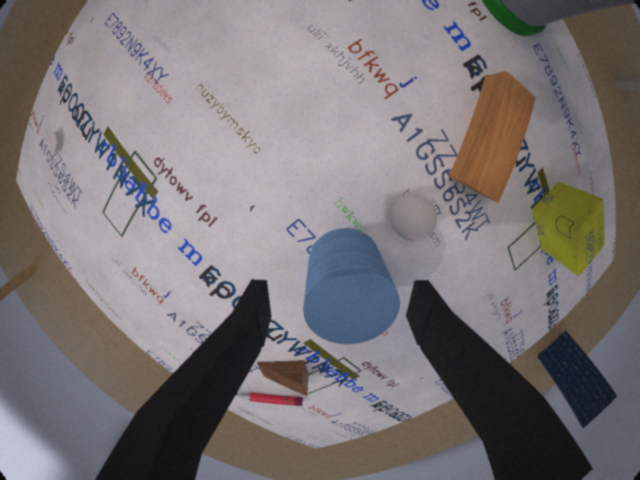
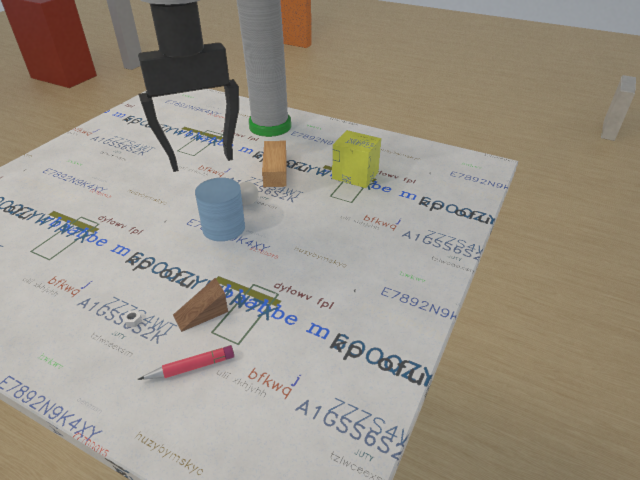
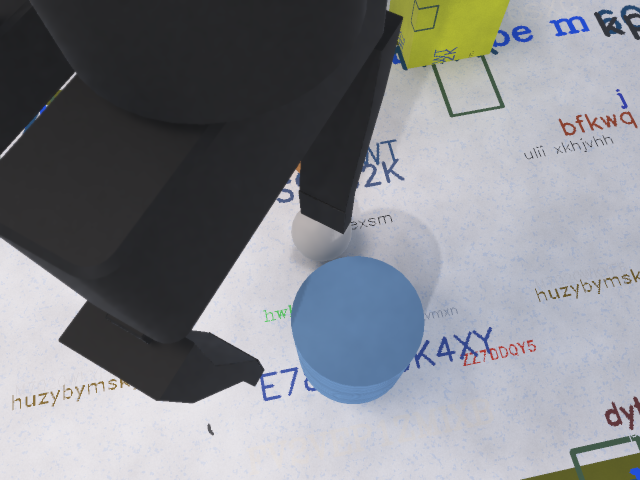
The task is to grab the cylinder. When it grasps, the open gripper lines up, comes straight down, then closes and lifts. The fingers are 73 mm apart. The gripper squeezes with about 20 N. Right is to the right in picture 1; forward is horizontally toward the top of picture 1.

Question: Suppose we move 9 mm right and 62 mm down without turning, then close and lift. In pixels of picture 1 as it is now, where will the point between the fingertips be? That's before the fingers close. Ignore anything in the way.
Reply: (348, 248)

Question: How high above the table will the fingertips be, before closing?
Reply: 42 mm

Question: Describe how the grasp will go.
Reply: It slips out as the fingers close.

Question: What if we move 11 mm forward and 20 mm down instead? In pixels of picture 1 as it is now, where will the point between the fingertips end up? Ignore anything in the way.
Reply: (339, 263)

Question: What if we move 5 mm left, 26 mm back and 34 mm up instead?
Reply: (331, 385)

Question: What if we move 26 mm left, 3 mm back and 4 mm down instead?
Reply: (291, 299)

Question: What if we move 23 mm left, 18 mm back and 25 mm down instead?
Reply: (300, 298)
